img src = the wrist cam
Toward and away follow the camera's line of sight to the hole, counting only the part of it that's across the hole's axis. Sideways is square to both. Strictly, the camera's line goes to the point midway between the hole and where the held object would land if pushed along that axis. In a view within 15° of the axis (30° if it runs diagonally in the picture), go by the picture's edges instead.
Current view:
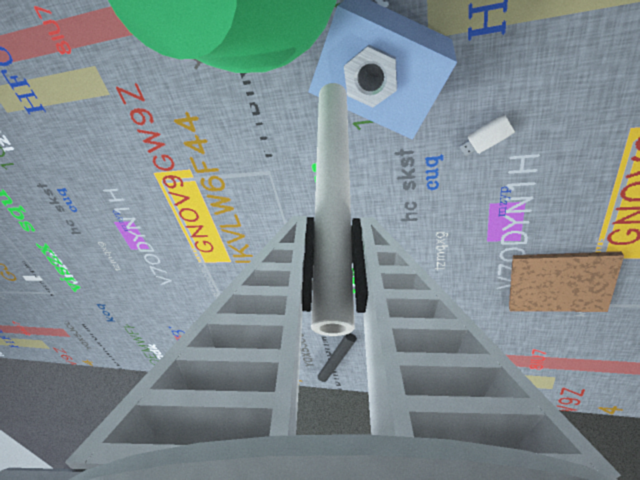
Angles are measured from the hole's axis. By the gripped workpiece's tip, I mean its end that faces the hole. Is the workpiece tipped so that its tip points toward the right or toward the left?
Its tip points toward the left.
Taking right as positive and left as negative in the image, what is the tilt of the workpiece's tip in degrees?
-17.2°
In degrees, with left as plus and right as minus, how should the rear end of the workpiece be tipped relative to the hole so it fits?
+17.2°
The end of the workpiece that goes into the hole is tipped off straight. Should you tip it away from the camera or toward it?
away
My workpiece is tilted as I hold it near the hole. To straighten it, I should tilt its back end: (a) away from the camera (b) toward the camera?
b
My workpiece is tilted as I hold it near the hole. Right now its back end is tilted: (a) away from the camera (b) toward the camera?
a
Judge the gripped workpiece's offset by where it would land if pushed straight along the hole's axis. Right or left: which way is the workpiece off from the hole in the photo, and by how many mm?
Left, 11 mm
